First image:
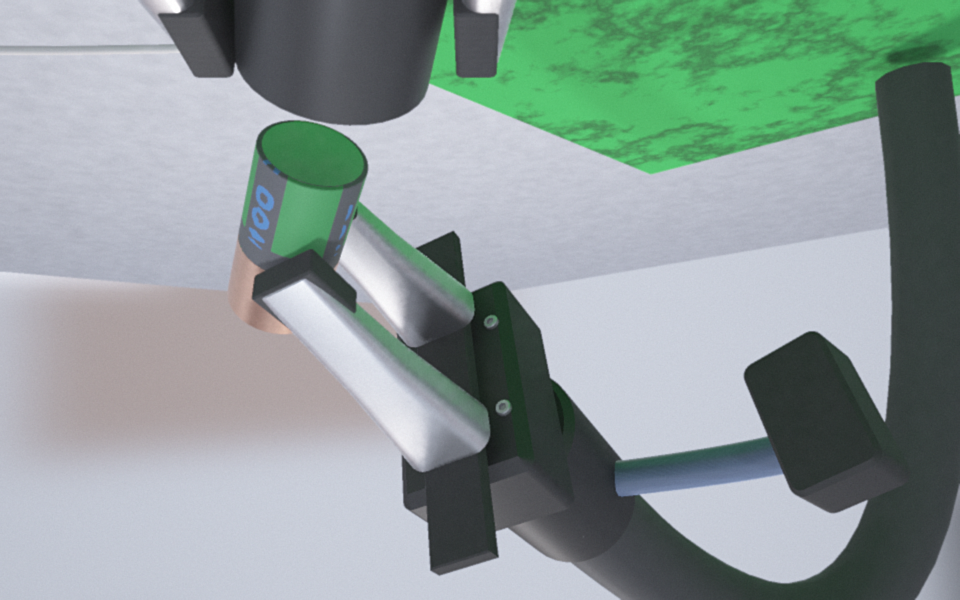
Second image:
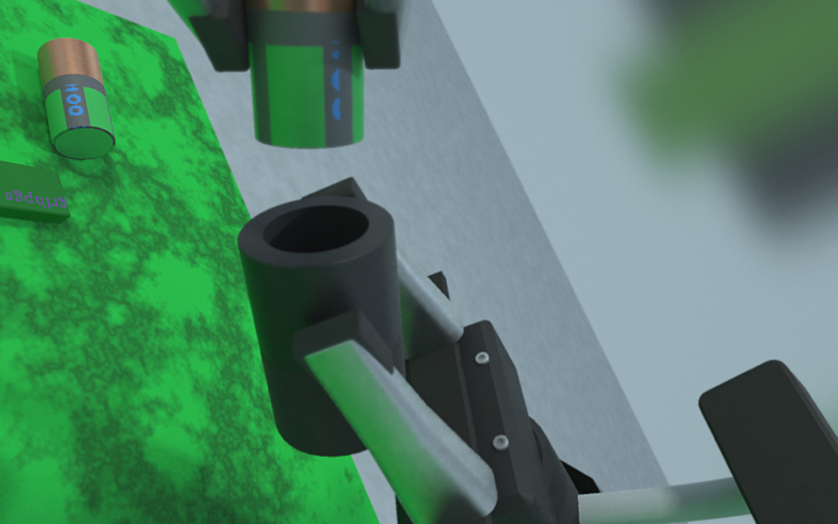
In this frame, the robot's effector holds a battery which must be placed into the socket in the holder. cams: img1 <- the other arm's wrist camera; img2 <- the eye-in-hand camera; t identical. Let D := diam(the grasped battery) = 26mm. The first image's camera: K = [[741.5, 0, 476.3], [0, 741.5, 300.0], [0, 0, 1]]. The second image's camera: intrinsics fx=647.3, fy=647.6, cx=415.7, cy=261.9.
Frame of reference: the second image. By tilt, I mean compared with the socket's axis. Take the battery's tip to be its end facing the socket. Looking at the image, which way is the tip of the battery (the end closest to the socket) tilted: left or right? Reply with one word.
left
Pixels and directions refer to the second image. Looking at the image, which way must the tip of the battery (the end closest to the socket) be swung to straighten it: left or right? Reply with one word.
right
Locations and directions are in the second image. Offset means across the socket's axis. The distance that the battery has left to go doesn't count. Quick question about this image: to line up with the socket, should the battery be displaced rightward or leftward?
It should be displaced leftward.
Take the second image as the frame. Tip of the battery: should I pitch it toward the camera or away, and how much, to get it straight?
Away, 6°
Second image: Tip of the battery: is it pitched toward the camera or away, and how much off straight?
Toward, 6°
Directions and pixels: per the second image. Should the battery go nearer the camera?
Yes
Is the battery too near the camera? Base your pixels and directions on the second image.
No
